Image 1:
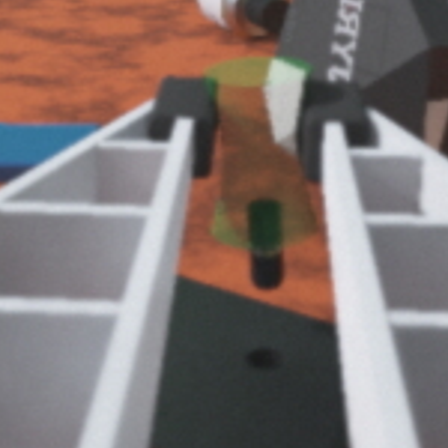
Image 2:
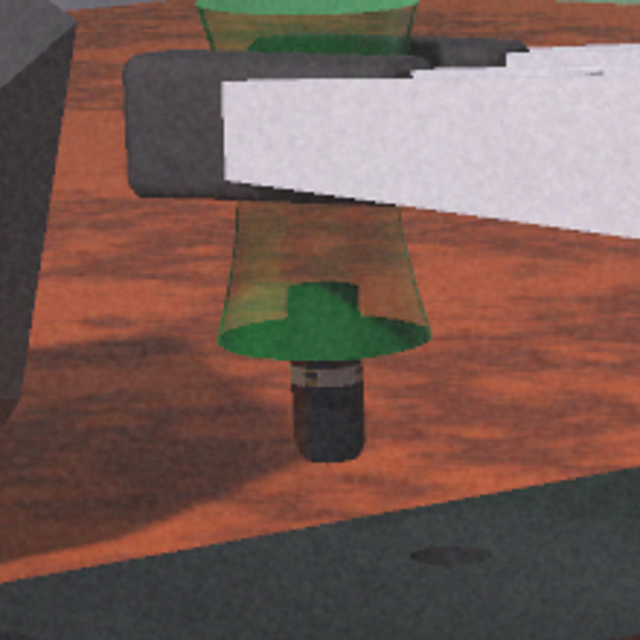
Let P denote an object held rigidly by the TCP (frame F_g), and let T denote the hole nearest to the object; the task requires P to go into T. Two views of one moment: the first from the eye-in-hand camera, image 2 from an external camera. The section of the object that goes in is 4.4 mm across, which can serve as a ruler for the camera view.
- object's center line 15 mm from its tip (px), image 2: [318, 212]
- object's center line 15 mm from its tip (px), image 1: [262, 169]
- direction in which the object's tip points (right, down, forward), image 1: [0.05, 0.98, 0.19]
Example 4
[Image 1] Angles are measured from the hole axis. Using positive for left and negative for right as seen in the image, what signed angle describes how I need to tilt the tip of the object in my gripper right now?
3°
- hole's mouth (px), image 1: [266, 358]
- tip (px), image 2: [331, 456]
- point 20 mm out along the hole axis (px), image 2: [441, 228]
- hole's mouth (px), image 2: [450, 555]
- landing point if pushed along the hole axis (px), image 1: [267, 327]
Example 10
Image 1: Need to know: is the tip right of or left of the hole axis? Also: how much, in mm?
0.1 mm right
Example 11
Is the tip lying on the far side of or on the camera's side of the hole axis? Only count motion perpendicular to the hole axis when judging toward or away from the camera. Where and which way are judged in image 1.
far side
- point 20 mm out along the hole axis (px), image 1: [266, 198]
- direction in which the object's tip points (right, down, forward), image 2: [-0.01, 0.94, 0.33]
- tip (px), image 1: [267, 284]
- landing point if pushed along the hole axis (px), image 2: [334, 547]
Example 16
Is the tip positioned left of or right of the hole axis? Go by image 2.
left
